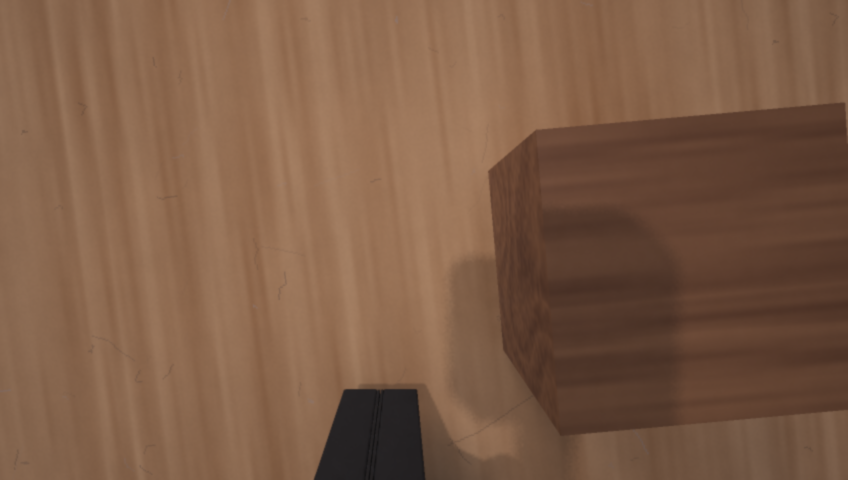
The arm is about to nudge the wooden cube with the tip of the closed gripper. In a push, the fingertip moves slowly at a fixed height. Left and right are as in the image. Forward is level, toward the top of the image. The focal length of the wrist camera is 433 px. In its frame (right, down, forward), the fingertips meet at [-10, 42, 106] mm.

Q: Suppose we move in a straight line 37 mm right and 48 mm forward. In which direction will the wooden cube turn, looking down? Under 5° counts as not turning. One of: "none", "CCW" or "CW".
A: CW

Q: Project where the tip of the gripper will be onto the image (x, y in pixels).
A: [532, 212]

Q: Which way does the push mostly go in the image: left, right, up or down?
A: up
